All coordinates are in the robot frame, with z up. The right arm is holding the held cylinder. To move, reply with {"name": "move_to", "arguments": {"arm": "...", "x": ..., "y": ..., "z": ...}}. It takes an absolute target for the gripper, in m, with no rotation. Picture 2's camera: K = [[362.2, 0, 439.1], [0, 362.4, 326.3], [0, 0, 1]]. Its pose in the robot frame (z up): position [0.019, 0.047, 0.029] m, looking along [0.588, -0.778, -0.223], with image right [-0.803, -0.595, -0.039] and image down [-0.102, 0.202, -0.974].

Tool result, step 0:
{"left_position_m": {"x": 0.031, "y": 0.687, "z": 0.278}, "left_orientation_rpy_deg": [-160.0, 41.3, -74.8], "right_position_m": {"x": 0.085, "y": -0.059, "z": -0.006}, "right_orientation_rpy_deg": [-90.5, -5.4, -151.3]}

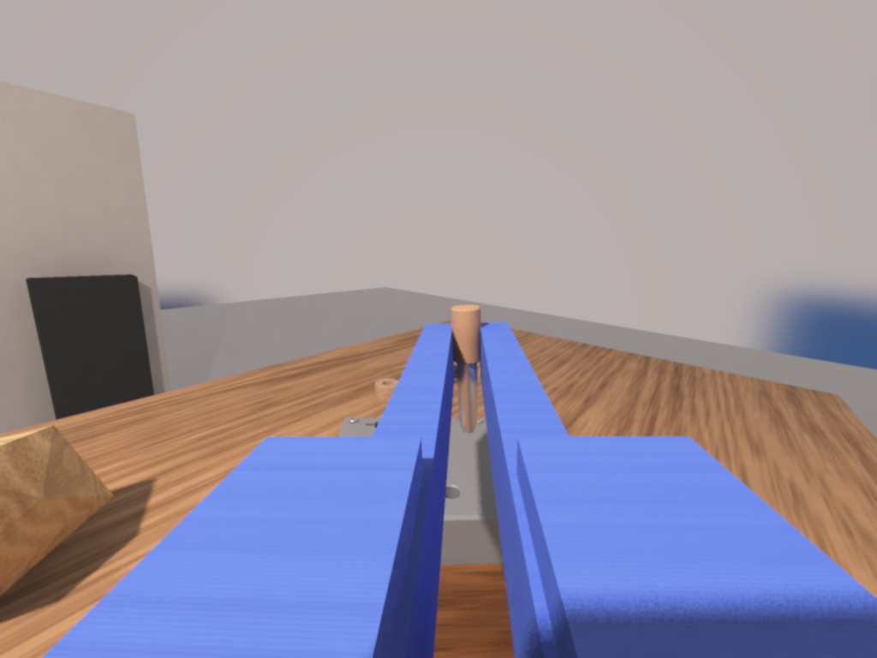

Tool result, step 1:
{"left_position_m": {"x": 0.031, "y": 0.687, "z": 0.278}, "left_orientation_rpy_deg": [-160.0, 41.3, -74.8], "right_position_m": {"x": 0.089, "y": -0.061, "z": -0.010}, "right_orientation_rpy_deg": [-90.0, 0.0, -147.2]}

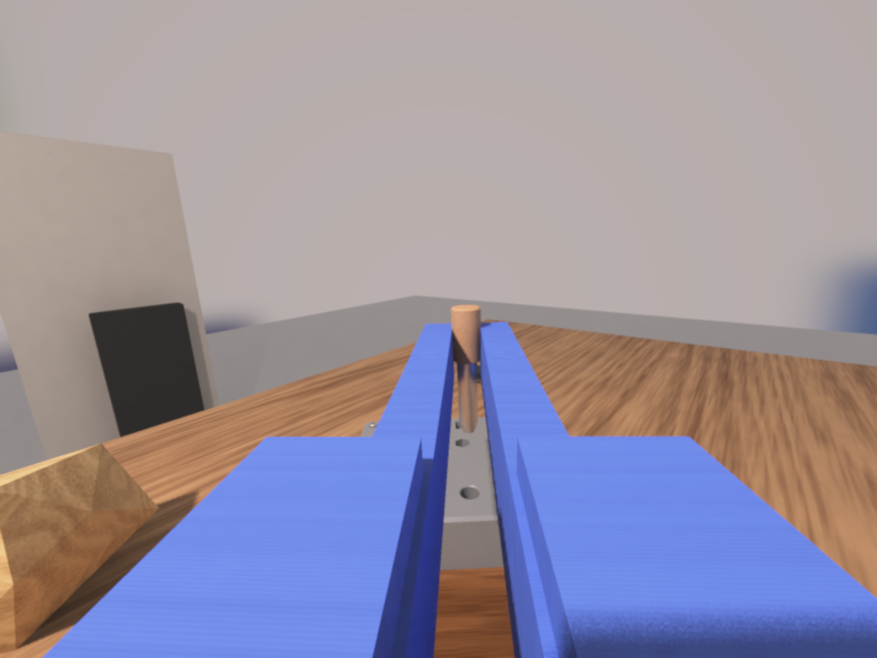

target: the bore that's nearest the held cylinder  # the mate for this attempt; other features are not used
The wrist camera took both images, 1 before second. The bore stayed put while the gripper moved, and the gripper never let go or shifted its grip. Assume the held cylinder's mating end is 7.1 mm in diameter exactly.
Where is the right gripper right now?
{"x": 0.089, "y": -0.061, "z": -0.010}

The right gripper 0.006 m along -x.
{"name": "move_to", "arguments": {"arm": "right", "x": 0.083, "y": -0.061, "z": -0.010}}

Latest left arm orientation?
[-160.0, 41.3, -74.8]

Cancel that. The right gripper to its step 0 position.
{"name": "move_to", "arguments": {"arm": "right", "x": 0.085, "y": -0.059, "z": -0.006}}

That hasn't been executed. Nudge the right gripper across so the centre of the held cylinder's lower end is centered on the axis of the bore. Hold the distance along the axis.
{"name": "move_to", "arguments": {"arm": "right", "x": 0.089, "y": -0.061, "z": -0.010}}
